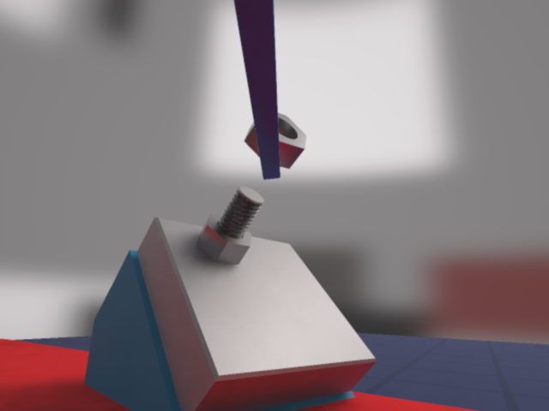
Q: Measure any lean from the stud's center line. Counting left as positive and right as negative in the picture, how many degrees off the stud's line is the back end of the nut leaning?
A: -4°
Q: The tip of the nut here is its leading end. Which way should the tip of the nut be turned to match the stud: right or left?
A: Right
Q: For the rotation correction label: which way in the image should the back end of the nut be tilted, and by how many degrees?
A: Left, 4°
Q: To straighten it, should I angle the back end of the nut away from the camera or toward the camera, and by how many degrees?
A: Away from the camera, 15 degrees
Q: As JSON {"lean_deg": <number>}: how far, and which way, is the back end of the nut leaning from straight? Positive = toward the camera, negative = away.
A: {"lean_deg": 15}
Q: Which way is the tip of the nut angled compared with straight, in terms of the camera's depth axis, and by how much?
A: Away from the camera, 15°
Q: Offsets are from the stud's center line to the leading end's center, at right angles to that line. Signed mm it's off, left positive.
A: 3.4 mm
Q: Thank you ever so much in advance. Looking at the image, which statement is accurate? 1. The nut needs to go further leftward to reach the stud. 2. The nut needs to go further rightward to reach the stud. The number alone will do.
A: 2
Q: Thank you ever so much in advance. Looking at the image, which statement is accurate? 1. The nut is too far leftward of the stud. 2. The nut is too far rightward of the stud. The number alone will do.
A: 1
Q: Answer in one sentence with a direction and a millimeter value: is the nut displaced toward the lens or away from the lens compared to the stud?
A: It is displaced 2.3 mm toward the lens.
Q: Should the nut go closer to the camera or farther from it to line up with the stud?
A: Farther
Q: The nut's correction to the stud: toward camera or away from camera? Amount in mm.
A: Away from camera, 2.3 mm.
